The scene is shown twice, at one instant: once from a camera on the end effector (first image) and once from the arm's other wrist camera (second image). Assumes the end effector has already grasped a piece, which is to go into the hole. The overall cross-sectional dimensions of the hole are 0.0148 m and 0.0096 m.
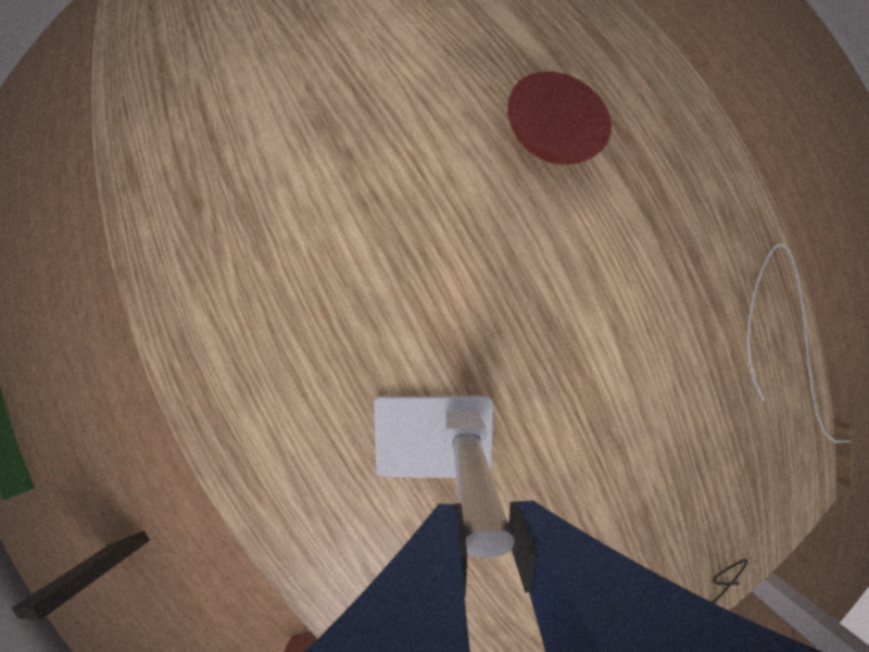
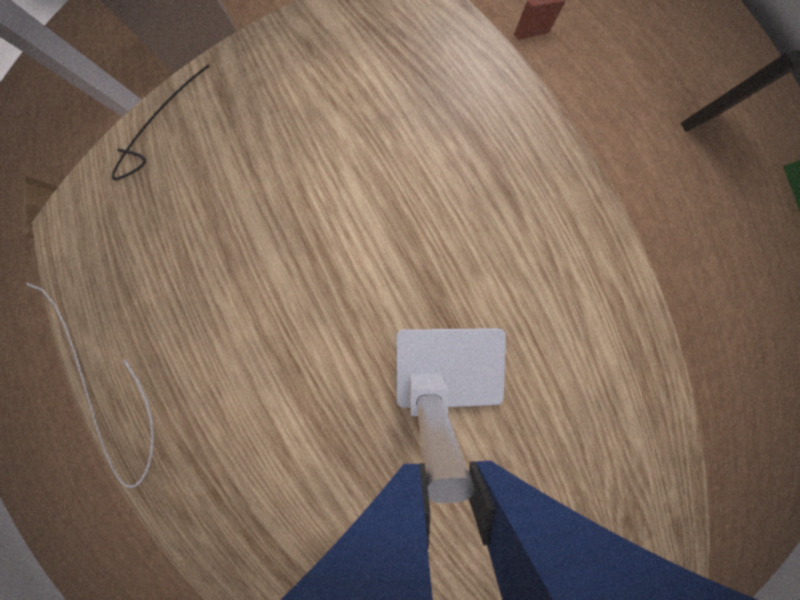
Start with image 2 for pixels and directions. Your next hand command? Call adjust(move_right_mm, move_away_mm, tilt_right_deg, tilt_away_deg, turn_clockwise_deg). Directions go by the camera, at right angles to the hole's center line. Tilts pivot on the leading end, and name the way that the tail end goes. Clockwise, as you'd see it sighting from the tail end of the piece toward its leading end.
adjust(-0.1, 0.0, 0, 0, 0)
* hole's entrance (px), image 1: [466, 442]
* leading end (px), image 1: [466, 443]
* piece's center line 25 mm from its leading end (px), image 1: [470, 460]
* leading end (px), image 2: [429, 402]
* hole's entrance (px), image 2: [429, 402]
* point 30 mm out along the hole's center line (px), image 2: [433, 421]
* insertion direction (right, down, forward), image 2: [0.02, 0.01, 1.00]
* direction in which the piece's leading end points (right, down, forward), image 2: [0.02, 0.01, 1.00]
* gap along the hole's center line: 0 mm
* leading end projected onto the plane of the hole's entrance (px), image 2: [429, 402]
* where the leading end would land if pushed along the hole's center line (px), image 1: [466, 442]

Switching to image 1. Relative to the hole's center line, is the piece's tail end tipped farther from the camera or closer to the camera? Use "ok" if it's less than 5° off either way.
ok
